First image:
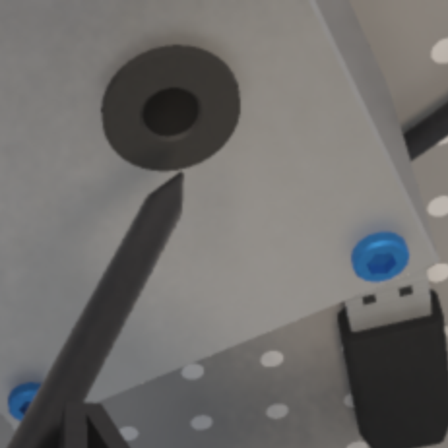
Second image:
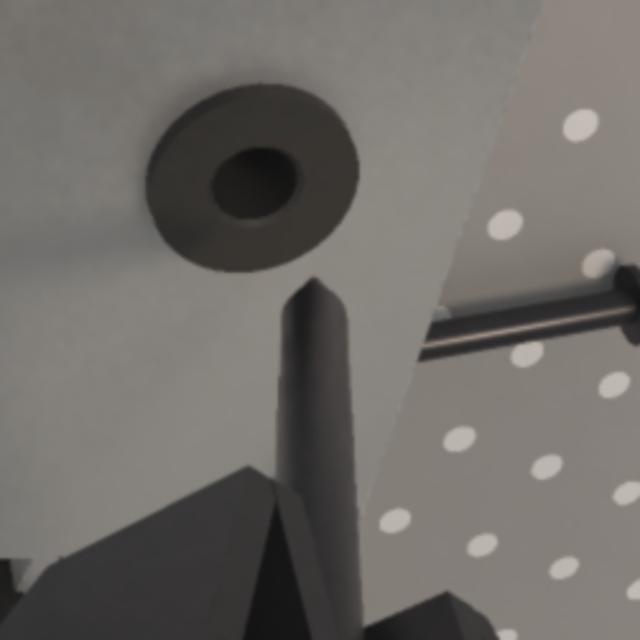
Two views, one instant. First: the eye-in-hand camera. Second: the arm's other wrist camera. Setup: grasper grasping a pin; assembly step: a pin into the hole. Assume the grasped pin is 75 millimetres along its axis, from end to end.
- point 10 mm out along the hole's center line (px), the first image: [178, 174]
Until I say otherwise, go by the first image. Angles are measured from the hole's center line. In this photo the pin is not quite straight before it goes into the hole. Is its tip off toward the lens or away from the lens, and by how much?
Away from the lens, 6.1°
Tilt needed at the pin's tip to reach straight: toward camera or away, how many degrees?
Toward, 6.1°
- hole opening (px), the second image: [256, 187]
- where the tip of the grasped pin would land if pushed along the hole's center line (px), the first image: [172, 104]
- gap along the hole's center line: 11.6 mm
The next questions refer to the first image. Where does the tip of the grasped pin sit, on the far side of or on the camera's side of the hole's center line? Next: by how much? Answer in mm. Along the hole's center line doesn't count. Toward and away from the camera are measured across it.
camera's side, 1.2 mm
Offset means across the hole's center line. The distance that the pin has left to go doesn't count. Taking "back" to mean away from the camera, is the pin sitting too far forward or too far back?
too far forward
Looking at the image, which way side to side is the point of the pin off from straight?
Right
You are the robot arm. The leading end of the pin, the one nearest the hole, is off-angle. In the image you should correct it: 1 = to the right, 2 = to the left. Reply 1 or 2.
2
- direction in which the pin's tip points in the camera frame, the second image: [-0.04, -0.33, 0.94]
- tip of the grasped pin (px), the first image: [181, 174]
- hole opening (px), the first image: [170, 114]
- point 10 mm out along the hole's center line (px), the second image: [292, 277]
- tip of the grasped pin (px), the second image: [313, 280]
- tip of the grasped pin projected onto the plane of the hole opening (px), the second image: [269, 175]
